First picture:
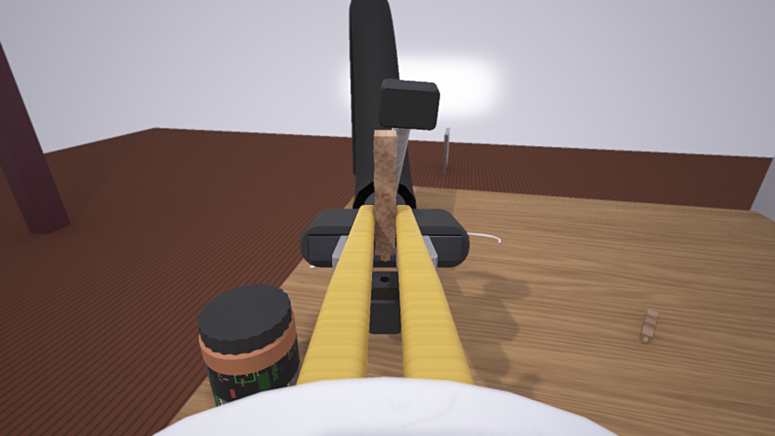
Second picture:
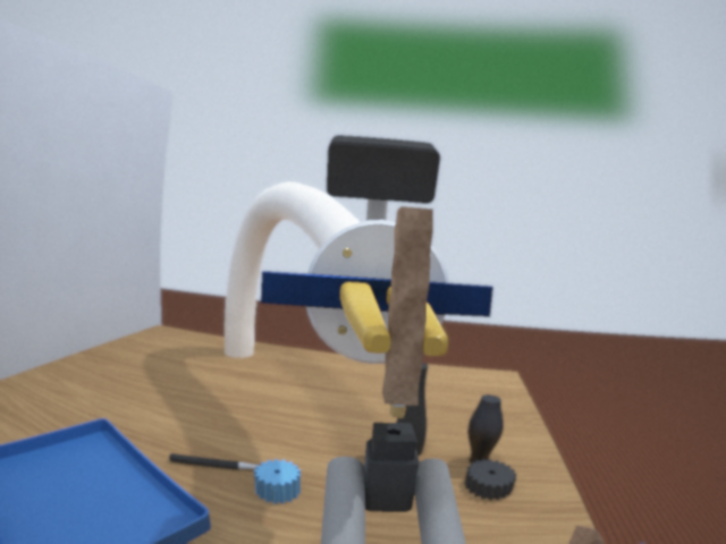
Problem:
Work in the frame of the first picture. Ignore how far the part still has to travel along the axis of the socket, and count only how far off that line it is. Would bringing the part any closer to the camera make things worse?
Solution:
No
